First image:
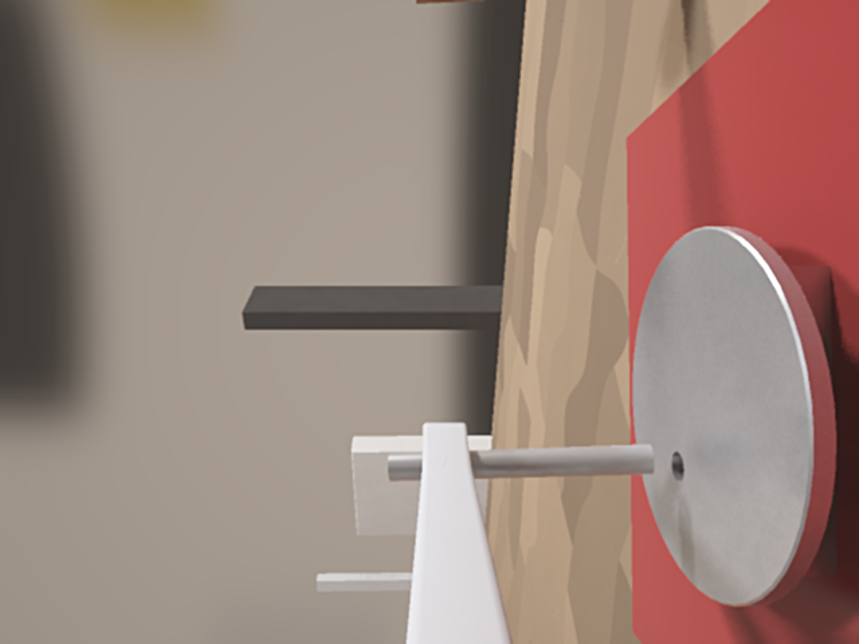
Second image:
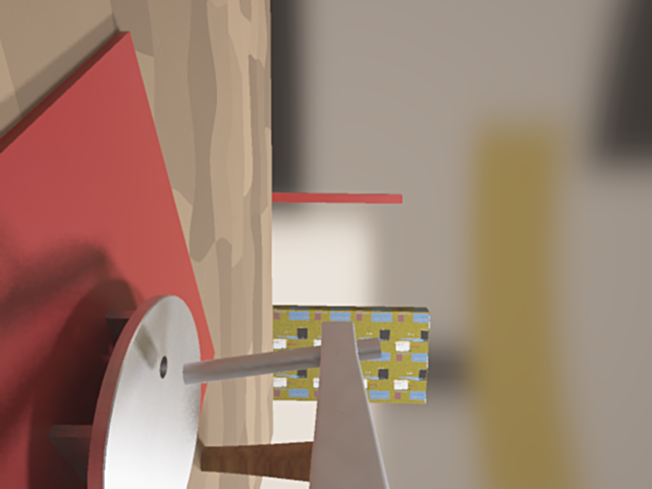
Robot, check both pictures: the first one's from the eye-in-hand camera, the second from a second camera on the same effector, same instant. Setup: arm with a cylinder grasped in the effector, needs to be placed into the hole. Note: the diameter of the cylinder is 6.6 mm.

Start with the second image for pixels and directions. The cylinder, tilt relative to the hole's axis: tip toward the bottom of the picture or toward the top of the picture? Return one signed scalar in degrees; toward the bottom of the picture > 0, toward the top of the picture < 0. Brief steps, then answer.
Tip at (185, 374)
50 mm back along its center line: (347, 352)
If it were straight, that would be at (349, 377)
The difference has a component of 25.5 px toward the top of the picture
At about 3.37 px/mm, that's 25.5 / 3.37 = 7.6 mm
Its tail end leans asin(7.6 / 50) = 9° that way, so its tip points toward the bottom of the picture
So: 9
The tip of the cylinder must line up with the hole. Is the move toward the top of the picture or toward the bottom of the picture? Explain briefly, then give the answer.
Tip at (185, 374), hole at (163, 367)
Gap along the axis ≈ 6.5 mm
Pushed straight in, it lands at (164, 373)
Its miss has a component of 6.6 px toward the bottom of the picture
Scale that way ≈ 3.42 px/mm
Offset = 6.6 / 3.42 = 1.9 mm
So: up
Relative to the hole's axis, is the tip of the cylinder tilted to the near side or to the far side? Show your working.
If it were straight, the cylinder would be seen about 73° from end-on
It's seen about 75° from end-on
Its tail end leans 75 - 73 = 2° to the far side, so its tip points to the near side
So: near side
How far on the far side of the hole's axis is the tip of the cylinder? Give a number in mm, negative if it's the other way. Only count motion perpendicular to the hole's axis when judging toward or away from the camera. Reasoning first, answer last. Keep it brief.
The second image: tip at (185, 374), hole at (163, 367)
The first image: tip at (650, 459), hole at (677, 466)
Let g be the gap along the axis, d the offset away from the second image's camera, and s the offset downward in the second image
s ≈ 1.9 mm
In the second image it looks 6.5 mm out along the axis: 0.94 g + 0.33 d = 6.5
In the first image it looks -1.7 mm across the axis (down is positive): -0.93 d - 0.37 s = -1.7
Solving: g = 6.5 mm, d = 1.1 mm
So: 1.1
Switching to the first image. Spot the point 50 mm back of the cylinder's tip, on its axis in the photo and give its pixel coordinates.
(431, 465)
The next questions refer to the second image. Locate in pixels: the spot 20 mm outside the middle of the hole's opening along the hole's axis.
(229, 368)
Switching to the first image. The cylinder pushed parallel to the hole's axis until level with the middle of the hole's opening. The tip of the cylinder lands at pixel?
(679, 459)
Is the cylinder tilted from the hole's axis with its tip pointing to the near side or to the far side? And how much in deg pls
near side, 9 deg
